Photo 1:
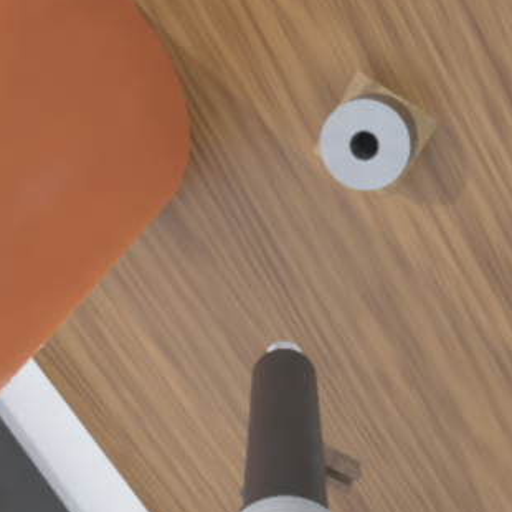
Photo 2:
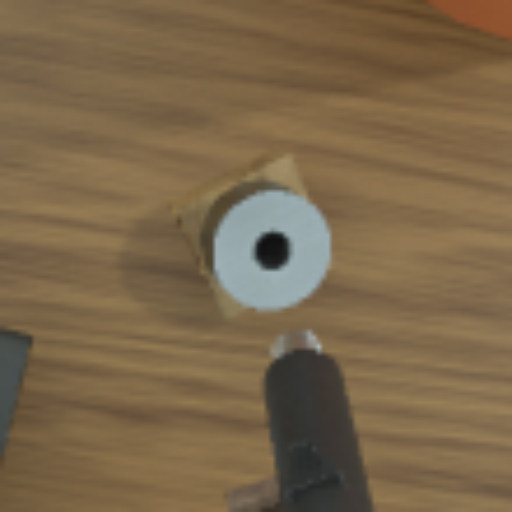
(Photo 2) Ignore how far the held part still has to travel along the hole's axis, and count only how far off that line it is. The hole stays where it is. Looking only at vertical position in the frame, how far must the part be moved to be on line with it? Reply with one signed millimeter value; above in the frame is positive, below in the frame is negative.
-6 mm
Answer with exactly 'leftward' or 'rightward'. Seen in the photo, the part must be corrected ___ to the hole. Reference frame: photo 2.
rightward
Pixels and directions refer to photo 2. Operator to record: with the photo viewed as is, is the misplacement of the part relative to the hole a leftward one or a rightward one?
Leftward
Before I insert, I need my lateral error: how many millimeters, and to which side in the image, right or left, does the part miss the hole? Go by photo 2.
15 mm, left
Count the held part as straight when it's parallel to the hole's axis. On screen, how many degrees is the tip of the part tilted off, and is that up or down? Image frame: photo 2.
15°, up
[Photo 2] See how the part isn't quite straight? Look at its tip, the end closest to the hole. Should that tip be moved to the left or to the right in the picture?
Left
